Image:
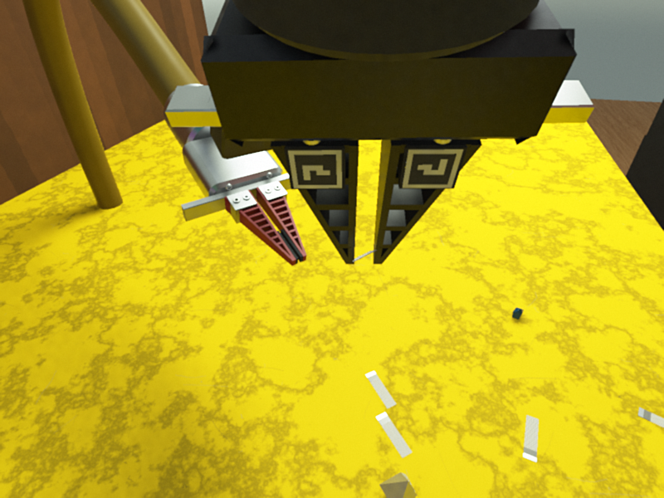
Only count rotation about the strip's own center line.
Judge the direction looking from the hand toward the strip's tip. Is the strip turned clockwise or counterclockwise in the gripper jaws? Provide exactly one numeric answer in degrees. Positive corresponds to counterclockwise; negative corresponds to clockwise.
27
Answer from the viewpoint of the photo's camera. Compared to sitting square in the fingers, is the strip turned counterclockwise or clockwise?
Counterclockwise
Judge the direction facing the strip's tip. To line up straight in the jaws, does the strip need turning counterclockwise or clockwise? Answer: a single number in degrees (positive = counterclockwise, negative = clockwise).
27
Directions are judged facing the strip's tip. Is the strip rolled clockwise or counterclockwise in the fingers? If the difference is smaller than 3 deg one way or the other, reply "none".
Clockwise
